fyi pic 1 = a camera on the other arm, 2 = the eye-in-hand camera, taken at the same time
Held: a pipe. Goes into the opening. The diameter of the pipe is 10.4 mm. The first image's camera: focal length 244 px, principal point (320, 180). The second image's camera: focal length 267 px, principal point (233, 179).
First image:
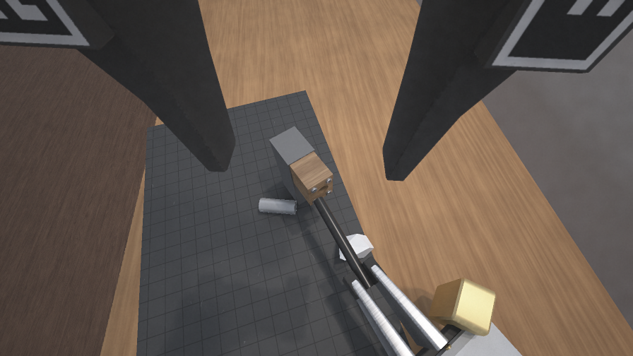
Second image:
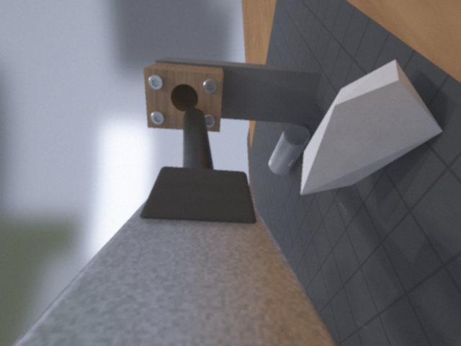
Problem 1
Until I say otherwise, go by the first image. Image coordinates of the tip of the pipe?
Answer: (317, 199)

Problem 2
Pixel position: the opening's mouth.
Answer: (322, 189)

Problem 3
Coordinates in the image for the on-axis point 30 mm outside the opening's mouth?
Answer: (341, 213)

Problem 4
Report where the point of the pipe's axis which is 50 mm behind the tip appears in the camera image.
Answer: (344, 246)

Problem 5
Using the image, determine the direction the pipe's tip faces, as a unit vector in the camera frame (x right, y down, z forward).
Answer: [-0.48, -0.81, 0.34]

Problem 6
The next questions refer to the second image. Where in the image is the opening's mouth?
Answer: (184, 98)

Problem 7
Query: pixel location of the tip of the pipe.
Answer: (194, 118)

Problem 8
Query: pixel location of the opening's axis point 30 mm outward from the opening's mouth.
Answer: (175, 113)

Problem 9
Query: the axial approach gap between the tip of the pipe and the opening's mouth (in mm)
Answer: 3.7 mm

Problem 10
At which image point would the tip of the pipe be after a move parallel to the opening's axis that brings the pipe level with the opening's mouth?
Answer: (195, 116)

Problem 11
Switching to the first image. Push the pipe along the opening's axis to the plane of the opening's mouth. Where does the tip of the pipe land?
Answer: (315, 196)

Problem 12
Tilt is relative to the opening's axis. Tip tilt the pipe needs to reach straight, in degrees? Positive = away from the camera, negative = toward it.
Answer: +5°

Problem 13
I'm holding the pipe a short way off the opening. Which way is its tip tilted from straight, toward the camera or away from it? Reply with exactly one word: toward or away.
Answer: toward

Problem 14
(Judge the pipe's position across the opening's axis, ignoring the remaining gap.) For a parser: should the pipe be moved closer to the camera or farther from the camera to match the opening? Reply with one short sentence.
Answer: It should be moved closer to the camera.

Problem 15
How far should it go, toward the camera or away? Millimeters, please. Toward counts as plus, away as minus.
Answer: +2.8 mm

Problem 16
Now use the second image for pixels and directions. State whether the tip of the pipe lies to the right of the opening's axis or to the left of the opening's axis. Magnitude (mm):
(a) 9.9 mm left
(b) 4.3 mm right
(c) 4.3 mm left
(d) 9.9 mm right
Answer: b

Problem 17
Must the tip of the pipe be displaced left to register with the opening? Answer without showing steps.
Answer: yes
